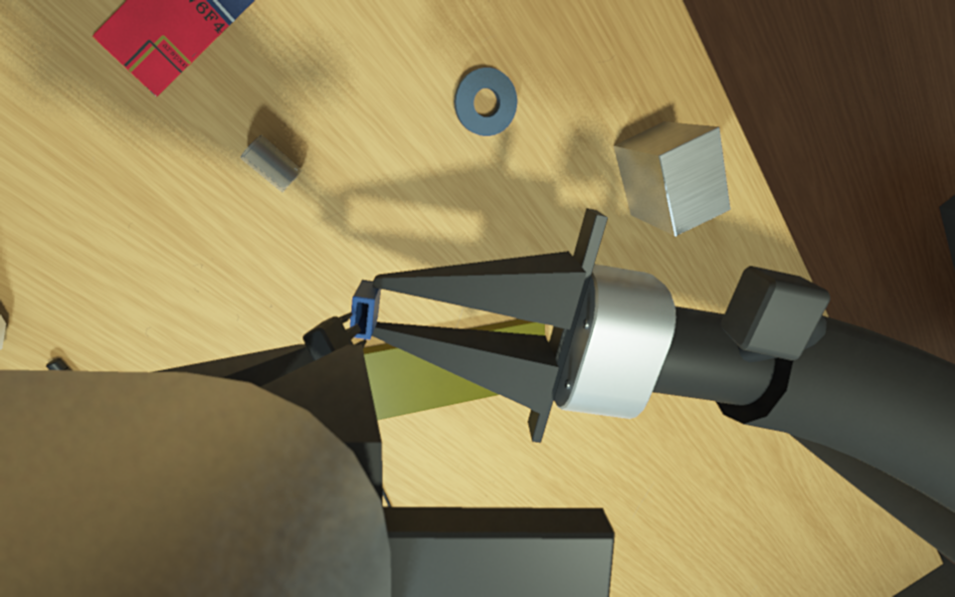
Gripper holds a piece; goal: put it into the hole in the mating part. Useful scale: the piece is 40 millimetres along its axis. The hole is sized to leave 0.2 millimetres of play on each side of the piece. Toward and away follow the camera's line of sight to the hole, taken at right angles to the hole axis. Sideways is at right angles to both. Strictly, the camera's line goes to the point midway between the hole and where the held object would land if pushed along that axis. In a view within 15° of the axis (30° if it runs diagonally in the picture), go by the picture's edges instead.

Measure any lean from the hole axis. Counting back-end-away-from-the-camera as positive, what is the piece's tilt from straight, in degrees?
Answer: -11 degrees
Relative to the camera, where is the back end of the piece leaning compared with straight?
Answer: Toward the camera
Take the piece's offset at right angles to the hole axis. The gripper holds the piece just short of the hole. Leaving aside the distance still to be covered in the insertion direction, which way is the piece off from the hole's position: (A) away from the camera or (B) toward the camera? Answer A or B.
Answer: B
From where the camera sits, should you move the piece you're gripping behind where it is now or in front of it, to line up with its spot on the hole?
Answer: Behind
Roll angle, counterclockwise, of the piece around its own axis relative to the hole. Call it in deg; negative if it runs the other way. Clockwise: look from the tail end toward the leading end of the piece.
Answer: 35
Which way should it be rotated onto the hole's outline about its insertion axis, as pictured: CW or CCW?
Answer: CW
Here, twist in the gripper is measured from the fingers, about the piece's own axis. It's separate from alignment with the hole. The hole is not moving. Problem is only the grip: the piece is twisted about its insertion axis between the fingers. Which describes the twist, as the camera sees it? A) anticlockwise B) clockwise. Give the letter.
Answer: A
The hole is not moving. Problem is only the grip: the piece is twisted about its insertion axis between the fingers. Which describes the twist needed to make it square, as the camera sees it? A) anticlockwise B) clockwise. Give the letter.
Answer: B
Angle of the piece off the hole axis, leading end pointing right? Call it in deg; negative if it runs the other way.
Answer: 7
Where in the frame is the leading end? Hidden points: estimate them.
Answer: (353, 329)
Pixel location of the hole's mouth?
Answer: (361, 318)
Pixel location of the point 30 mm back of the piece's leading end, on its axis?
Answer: (333, 349)
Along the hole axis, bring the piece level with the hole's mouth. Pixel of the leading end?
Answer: (362, 310)
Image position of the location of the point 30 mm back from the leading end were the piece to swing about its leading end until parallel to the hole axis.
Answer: (337, 365)
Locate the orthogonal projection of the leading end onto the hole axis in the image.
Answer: (352, 338)
